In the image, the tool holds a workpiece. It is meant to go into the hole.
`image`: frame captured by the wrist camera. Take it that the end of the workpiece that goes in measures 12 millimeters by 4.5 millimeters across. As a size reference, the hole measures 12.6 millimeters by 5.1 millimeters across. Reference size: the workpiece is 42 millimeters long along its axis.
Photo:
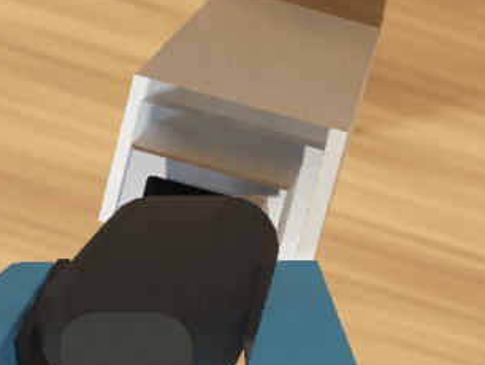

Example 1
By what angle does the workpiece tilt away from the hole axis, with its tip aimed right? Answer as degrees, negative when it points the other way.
0
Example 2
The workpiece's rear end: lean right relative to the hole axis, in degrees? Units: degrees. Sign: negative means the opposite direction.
0
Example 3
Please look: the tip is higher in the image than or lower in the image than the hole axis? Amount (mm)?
higher, 0.5 mm
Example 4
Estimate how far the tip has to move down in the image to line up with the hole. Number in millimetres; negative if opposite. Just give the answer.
0.5
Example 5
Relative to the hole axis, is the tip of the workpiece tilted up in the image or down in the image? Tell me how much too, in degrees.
0°
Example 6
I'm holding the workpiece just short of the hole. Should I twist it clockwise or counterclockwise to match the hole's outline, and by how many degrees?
Clockwise, 16 degrees.
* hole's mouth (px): x=199, y=211
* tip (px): x=211, y=216
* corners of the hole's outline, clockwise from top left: x=147, y=173, x=262, y=204, x=250, y=248, x=136, y=218
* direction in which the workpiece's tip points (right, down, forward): [-0.03, -0.18, 0.98]
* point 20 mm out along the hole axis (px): x=165, y=263
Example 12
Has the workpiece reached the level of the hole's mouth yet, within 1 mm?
no
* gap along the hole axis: 4.2 mm
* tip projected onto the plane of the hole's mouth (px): x=217, y=206
